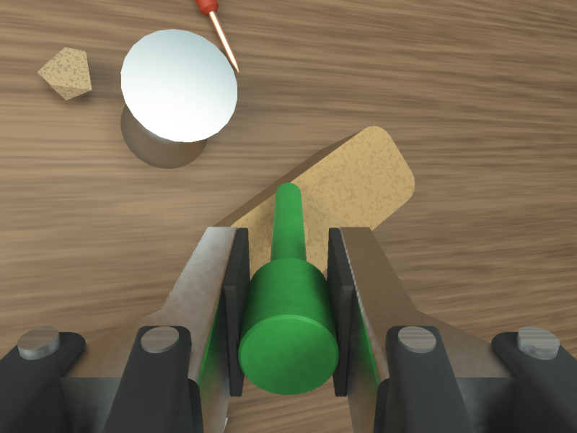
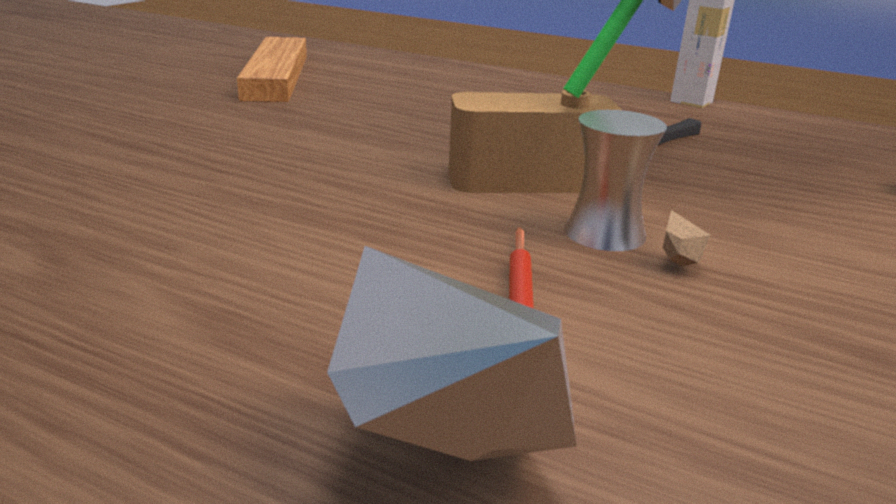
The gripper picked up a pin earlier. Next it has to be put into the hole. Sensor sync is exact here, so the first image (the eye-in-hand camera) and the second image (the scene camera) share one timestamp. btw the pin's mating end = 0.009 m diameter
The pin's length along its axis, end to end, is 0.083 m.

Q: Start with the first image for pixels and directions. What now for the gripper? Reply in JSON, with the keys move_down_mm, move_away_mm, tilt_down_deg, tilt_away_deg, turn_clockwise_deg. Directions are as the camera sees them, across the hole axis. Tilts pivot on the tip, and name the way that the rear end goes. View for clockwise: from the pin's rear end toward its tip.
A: {"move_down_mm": 13.5, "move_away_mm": -0.5, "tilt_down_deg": -22, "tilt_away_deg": 26, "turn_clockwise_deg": 0}
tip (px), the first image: x=288, y=194
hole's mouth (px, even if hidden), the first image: x=291, y=233
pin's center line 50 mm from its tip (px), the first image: x=288, y=264
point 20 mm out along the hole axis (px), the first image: x=314, y=231
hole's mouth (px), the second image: x=576, y=92
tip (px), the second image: x=570, y=93
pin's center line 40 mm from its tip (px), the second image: x=618, y=20
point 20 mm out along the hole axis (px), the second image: x=581, y=51
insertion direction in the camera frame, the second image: [-0.04, 0.88, 0.46]
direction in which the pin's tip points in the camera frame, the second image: [-0.54, 0.82, 0.19]
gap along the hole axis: 0.0026 m
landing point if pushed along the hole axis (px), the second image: x=570, y=98
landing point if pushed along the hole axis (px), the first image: x=285, y=195

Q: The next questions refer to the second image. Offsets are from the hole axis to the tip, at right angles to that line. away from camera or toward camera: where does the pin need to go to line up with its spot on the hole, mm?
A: away from camera, 13.3 mm

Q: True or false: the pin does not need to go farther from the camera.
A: False

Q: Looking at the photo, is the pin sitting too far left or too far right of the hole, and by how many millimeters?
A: Too far left, 2.7 mm

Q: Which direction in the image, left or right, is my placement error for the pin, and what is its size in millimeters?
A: Left, 2.7 mm
